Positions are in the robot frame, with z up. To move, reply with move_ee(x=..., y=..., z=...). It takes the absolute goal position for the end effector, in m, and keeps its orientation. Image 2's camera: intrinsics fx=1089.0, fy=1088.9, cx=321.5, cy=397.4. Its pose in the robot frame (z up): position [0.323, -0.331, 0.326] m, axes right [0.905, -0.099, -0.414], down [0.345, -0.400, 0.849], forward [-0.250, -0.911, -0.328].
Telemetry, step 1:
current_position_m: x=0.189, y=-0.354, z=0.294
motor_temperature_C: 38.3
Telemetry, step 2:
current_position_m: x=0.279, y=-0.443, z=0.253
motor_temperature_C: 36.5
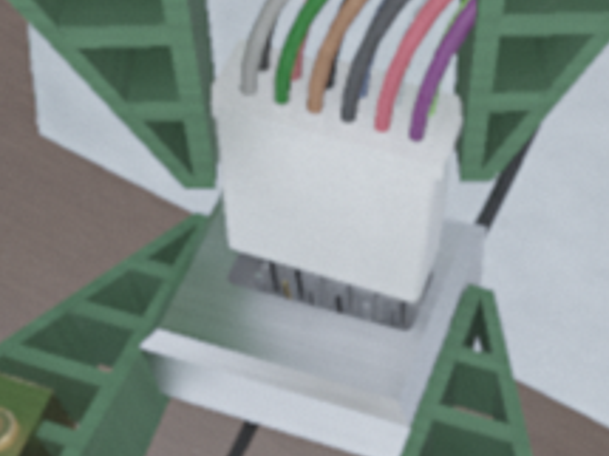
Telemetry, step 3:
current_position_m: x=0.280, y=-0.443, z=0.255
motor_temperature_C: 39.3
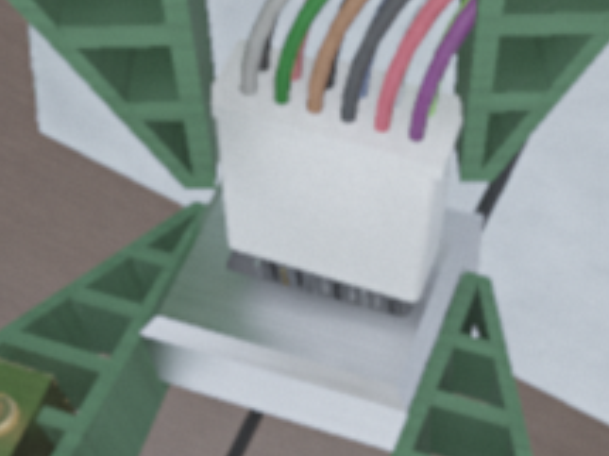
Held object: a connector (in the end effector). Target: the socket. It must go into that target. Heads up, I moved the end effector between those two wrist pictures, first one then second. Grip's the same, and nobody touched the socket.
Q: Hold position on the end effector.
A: move_ee(x=0.280, y=-0.443, z=0.255)

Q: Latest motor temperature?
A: 39.3 C
